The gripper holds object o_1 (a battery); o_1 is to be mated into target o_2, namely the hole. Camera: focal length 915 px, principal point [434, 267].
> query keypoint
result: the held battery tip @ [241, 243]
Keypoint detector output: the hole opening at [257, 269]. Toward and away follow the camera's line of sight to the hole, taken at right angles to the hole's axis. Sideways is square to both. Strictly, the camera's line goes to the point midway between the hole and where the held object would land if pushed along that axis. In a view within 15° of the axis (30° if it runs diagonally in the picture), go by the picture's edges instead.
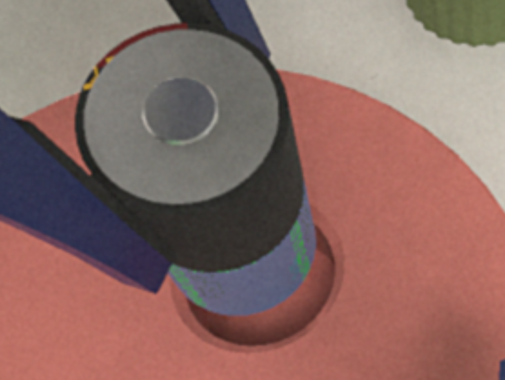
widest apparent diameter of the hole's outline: 156 px
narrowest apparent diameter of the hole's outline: 135 px
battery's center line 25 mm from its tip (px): [216, 190]
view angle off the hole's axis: 28°
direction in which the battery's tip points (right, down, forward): [-0.06, 0.29, 0.95]
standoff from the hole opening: 6.1 mm
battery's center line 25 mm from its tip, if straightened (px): [200, 170]
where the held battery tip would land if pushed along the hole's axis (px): [249, 258]

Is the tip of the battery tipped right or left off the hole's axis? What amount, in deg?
2° left

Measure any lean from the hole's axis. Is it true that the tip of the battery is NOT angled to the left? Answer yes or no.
no

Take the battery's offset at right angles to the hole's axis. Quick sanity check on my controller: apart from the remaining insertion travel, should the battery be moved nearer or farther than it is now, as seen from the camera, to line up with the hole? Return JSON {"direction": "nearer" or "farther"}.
{"direction": "nearer"}

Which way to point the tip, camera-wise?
Toward the camera.

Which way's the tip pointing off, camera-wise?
Away from the camera.
